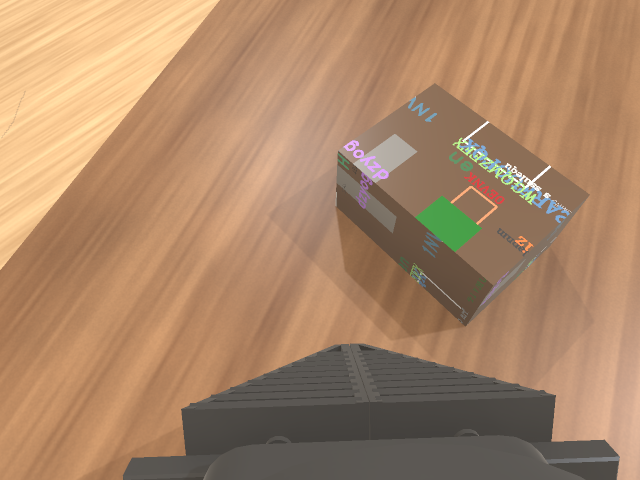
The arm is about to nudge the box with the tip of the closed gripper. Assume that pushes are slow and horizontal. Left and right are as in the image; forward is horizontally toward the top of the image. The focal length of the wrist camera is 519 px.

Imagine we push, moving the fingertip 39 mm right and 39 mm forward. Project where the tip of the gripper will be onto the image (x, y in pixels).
(466, 247)

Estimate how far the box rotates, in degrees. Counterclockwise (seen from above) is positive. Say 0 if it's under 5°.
28
